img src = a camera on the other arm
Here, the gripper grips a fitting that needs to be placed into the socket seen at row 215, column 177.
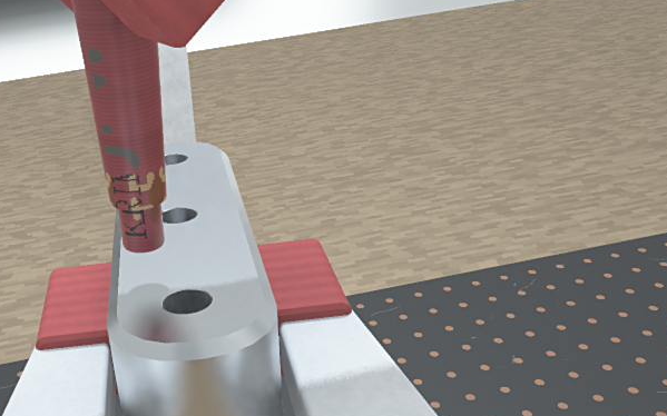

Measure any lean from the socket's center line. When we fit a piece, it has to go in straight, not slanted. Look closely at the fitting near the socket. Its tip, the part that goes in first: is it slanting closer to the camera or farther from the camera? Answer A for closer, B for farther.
B
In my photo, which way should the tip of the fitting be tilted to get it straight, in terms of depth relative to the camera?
Toward the camera
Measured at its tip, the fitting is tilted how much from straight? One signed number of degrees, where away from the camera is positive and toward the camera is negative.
+2°
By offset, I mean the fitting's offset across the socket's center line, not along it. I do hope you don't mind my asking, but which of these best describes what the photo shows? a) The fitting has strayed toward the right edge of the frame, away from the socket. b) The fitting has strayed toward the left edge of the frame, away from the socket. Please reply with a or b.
b
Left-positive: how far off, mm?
3.9 mm
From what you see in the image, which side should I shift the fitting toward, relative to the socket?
The right
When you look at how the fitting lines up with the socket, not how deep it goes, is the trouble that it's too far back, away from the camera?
No
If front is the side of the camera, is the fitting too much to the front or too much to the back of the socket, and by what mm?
Too much to the front, 16.0 mm.
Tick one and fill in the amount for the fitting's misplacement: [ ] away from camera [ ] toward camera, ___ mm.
Toward camera, 16.0 mm
